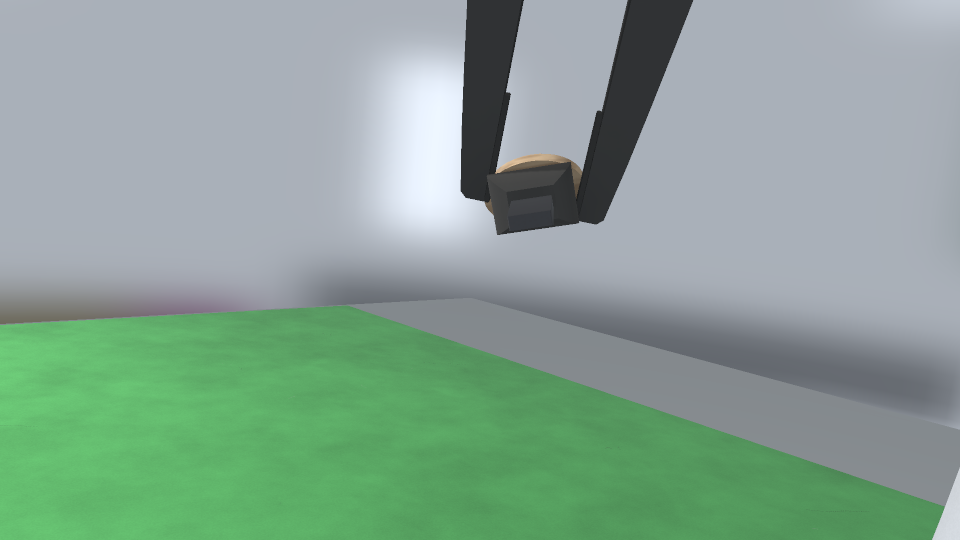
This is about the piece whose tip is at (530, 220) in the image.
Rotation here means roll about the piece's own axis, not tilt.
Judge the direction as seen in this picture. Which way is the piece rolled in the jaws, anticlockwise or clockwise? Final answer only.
anticlockwise

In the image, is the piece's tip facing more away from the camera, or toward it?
toward

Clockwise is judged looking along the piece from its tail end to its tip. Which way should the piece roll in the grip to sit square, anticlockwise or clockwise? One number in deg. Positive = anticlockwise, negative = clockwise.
20.6

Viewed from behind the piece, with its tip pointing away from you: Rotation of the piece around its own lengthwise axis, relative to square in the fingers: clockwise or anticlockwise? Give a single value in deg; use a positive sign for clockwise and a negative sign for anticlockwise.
20.6
